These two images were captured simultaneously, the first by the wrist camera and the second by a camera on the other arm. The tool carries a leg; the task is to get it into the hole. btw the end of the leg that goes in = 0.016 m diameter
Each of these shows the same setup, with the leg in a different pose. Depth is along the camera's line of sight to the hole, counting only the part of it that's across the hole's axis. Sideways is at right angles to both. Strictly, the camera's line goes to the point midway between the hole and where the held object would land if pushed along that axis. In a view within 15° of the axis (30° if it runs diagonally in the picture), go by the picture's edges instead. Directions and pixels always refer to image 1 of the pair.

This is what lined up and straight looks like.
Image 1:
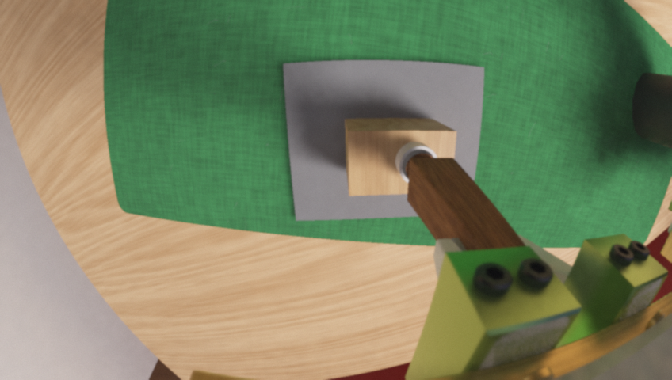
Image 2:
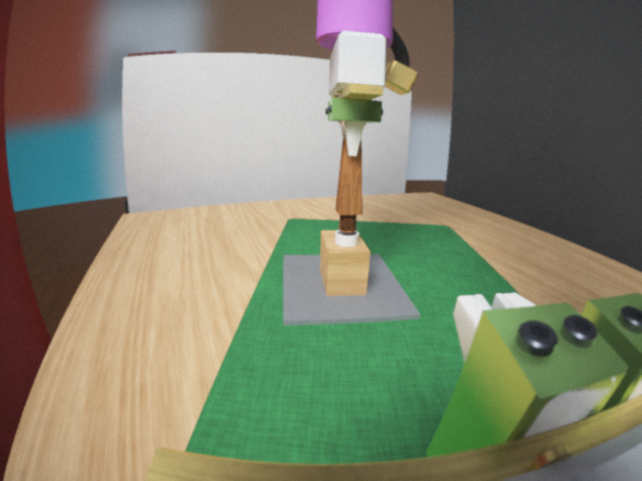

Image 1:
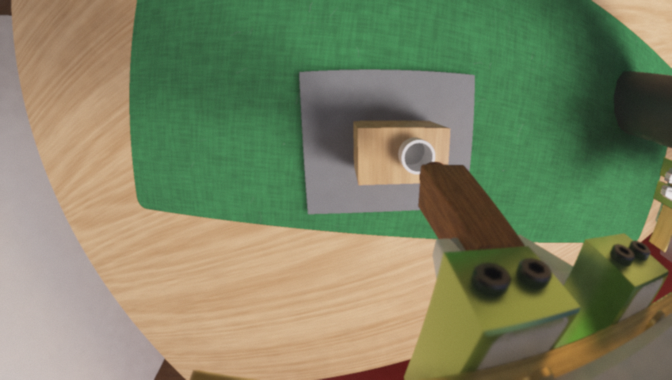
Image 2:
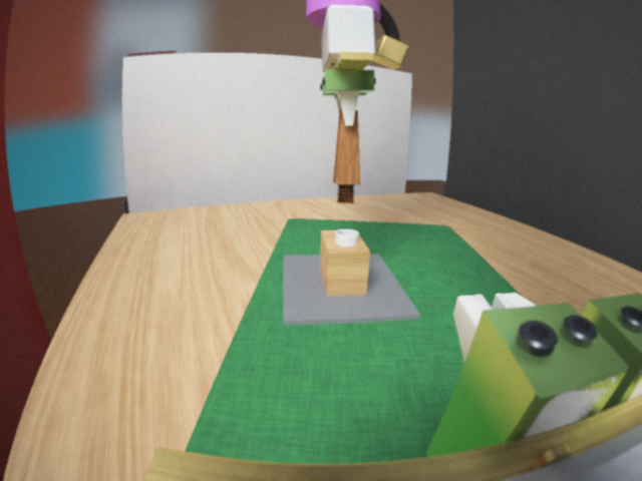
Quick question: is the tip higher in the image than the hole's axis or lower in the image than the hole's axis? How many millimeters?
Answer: lower, 3 mm
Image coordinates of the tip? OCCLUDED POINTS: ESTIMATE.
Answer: (433, 176)

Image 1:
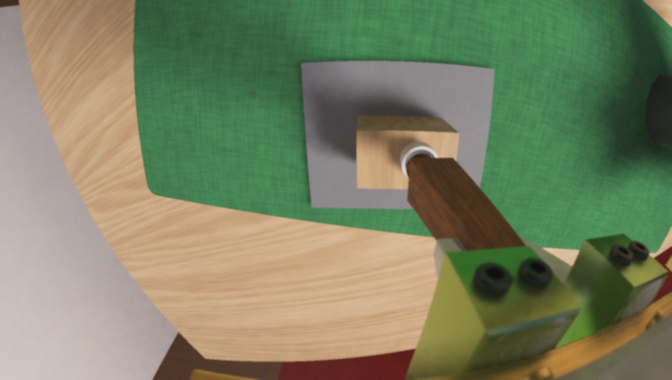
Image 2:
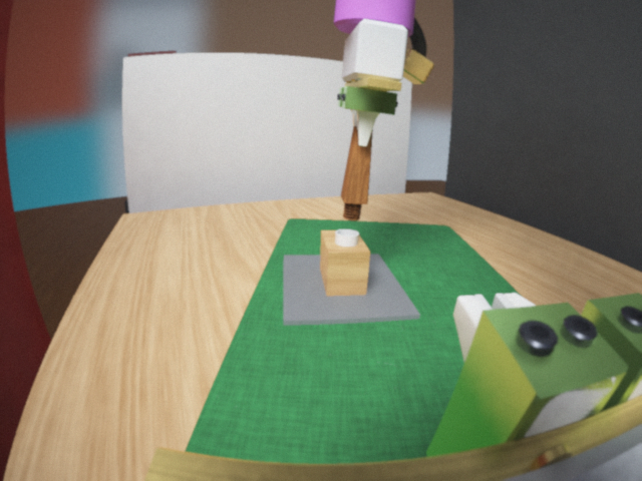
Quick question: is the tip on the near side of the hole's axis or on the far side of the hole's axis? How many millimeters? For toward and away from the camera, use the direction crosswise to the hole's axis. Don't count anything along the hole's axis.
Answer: near side, 4 mm
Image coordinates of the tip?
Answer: (420, 167)

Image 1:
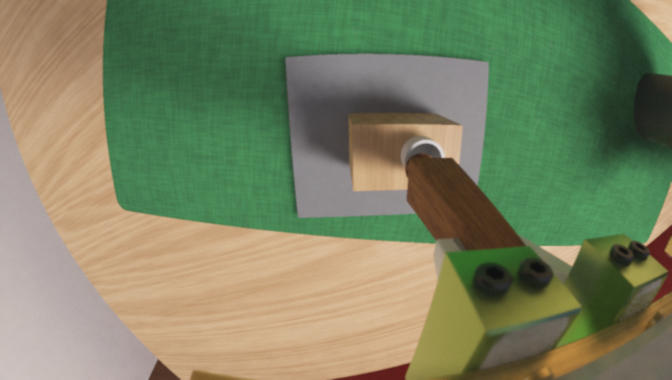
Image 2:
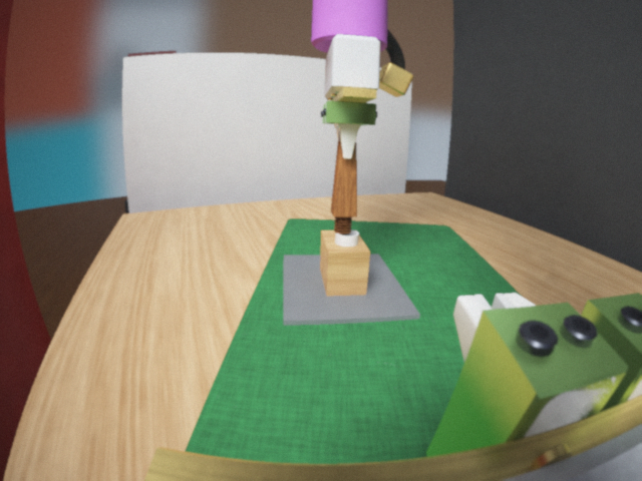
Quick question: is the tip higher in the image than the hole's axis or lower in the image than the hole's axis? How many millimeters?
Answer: lower, 4 mm
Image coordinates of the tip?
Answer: (419, 167)
